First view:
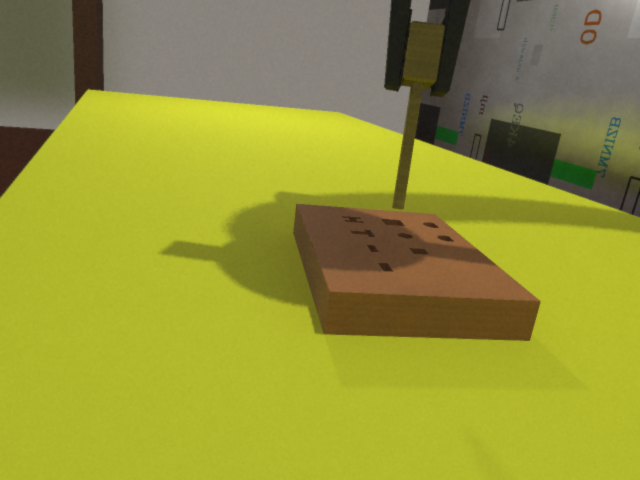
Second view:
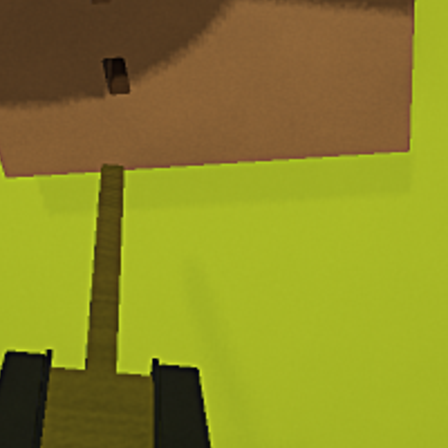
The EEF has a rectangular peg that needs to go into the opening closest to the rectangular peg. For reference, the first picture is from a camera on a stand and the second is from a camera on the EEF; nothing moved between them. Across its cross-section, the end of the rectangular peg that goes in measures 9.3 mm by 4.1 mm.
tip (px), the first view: (397, 209)
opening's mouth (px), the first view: (385, 267)
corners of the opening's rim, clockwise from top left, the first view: (377, 262), (387, 263), (393, 271), (383, 271)
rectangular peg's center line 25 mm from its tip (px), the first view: (407, 147)
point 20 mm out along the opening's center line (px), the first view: (393, 222)
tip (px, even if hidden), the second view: (111, 185)
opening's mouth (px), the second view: (116, 76)
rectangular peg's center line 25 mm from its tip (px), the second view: (105, 277)
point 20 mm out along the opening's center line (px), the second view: (110, 149)
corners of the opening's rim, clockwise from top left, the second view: (101, 58), (124, 56), (131, 93), (109, 95)
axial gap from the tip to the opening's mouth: 27 mm
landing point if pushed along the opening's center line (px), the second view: (119, 84)
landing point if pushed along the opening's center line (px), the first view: (387, 269)
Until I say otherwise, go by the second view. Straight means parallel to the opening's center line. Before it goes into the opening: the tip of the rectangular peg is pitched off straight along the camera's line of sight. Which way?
Away from the lens
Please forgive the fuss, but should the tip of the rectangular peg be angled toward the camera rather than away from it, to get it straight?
Yes
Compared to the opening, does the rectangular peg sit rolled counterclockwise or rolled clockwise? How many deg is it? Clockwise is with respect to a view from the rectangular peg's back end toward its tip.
13 degrees clockwise
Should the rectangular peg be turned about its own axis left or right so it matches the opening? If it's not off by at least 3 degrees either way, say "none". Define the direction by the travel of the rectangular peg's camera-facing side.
left
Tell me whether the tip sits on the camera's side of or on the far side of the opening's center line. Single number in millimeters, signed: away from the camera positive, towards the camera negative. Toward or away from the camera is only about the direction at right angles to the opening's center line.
2
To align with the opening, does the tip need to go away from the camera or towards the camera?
towards
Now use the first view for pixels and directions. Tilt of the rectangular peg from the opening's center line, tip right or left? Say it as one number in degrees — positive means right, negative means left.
1
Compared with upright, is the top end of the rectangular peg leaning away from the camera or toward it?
away
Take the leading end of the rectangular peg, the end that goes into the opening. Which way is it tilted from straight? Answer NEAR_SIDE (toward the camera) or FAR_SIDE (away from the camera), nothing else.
NEAR_SIDE
